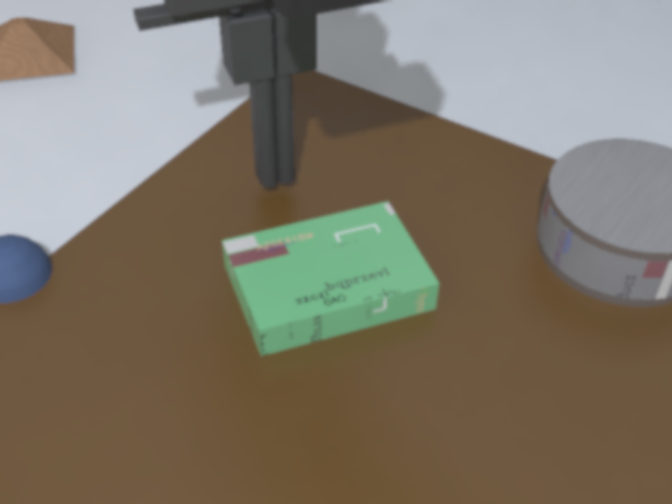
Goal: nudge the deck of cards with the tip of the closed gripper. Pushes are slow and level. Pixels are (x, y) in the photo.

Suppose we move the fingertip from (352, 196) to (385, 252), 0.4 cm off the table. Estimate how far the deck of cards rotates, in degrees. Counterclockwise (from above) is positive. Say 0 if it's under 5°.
-26
